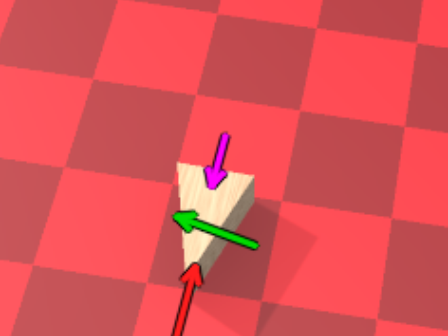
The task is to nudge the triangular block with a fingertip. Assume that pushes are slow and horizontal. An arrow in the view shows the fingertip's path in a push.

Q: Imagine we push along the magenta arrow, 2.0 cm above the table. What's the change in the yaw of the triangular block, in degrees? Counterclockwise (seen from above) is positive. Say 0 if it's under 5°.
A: 0
